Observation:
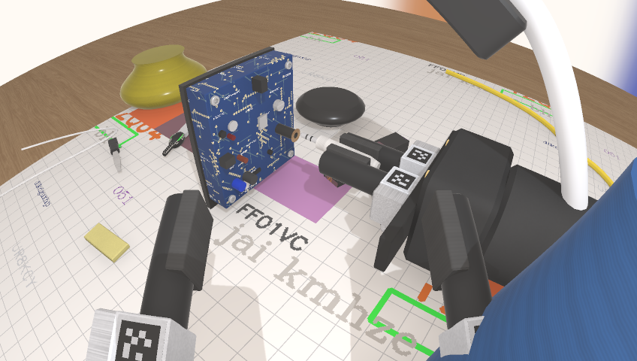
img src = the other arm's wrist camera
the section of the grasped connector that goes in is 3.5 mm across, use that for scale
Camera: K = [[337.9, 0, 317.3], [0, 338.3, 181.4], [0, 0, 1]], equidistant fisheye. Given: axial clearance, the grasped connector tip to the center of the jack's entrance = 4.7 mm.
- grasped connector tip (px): (301, 134)
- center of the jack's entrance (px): (295, 135)
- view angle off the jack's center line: 58°
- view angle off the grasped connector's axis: 60°
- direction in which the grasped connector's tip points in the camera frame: [-0.82, -0.40, 0.41]
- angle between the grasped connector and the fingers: 2°
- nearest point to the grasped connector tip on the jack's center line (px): (301, 137)
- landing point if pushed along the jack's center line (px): (295, 132)

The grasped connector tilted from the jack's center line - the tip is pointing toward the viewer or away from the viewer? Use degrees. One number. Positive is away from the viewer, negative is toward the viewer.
-1

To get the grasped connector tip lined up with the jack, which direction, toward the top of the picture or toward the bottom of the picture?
down

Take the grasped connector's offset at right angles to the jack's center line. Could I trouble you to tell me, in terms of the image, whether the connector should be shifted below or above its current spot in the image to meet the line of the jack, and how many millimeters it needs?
Below, 2 mm
